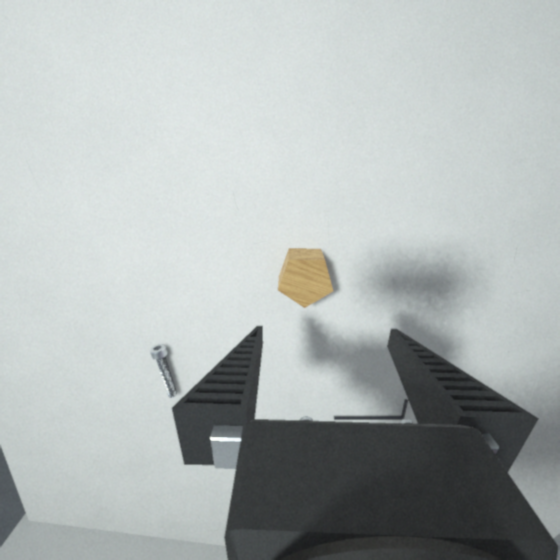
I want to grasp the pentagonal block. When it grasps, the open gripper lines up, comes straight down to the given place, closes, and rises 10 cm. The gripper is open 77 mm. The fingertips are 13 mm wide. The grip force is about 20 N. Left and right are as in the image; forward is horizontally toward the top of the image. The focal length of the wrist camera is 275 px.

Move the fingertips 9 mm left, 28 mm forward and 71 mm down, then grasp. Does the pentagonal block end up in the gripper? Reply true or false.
true

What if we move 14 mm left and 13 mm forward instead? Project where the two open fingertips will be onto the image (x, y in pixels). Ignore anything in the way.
(238, 315) and (368, 318)

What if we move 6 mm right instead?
(273, 334) and (399, 337)

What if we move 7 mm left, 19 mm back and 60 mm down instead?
(261, 310) and (352, 312)

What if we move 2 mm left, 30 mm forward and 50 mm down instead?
(265, 260) and (370, 261)
